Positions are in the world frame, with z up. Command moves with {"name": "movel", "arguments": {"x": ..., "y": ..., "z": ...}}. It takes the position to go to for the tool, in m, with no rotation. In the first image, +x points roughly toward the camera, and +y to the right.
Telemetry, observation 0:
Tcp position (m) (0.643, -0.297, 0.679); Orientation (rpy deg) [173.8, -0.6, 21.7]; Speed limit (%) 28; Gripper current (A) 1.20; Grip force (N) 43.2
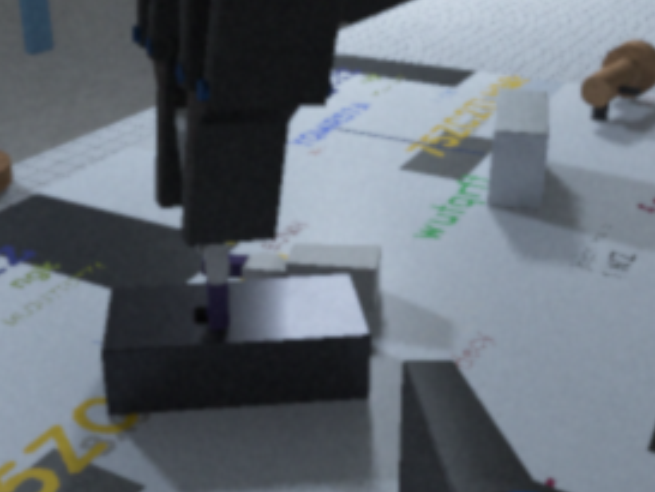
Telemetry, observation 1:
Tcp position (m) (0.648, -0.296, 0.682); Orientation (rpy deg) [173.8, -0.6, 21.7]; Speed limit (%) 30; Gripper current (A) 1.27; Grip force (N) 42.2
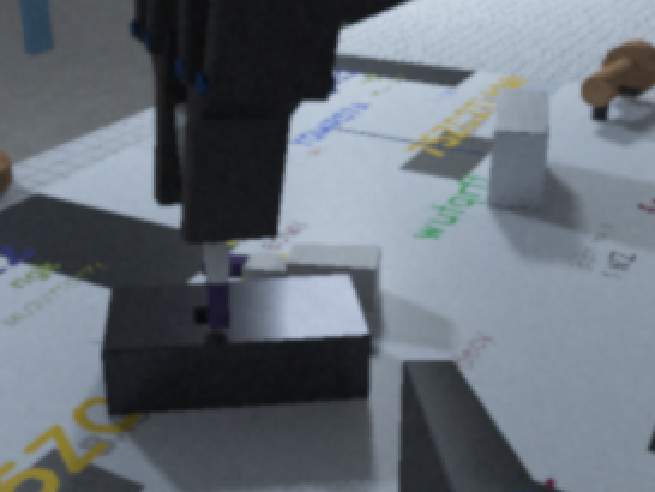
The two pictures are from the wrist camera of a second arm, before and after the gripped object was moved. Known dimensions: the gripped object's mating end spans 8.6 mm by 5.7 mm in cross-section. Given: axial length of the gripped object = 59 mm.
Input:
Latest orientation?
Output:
[173.8, -0.6, 21.7]
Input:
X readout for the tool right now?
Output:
0.648 m
